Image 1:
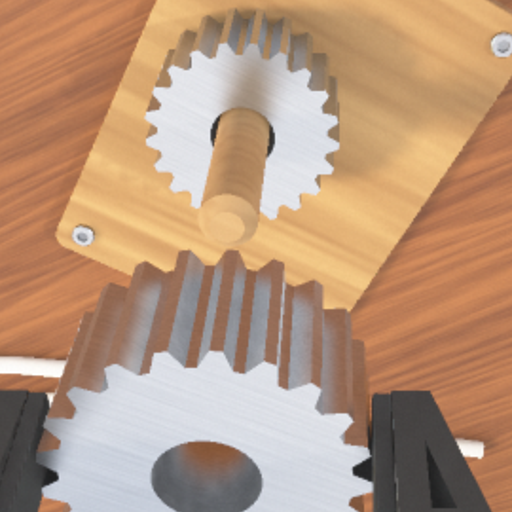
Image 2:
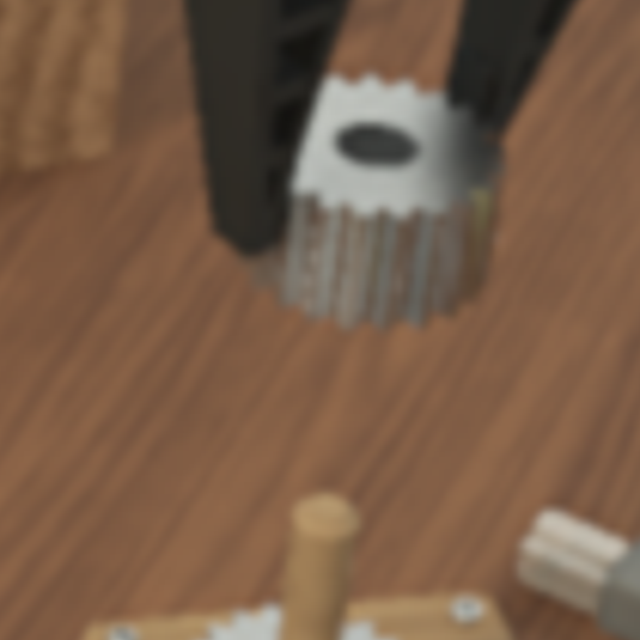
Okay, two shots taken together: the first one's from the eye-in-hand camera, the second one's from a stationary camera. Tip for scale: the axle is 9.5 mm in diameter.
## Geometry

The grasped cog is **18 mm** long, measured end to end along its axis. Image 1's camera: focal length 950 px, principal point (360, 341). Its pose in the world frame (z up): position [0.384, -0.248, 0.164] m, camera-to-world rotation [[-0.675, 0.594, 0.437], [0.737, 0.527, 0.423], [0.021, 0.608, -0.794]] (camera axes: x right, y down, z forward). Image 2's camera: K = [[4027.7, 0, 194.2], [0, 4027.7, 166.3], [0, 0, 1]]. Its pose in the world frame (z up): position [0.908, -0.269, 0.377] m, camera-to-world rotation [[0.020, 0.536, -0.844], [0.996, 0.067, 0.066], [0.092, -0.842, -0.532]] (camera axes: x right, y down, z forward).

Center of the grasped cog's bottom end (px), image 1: (222, 372)
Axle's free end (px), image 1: (227, 227)
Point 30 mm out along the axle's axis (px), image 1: (206, 344)
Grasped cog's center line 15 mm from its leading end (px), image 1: (210, 459)
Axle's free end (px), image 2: (327, 506)
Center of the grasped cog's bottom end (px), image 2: (361, 257)
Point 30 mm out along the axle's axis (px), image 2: (351, 332)
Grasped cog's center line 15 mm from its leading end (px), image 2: (373, 166)
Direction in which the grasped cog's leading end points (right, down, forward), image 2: [-0.09, 0.84, 0.53]
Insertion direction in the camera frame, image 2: [-0.09, 0.84, 0.53]
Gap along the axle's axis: 39.6 mm
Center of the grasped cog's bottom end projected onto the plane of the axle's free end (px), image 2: (329, 487)
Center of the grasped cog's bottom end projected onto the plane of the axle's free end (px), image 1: (246, 210)
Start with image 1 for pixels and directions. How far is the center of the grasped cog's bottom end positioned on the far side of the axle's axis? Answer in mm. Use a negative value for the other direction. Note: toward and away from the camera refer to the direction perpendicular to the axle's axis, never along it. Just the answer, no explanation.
-3.6
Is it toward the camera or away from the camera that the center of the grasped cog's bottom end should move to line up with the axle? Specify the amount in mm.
Away, 3.6 mm
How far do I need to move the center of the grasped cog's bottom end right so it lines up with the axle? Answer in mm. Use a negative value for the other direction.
-2.6
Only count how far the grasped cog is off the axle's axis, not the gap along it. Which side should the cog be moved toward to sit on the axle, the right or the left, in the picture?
left
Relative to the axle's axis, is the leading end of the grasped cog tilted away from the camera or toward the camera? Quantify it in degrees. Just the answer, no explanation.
0 degrees
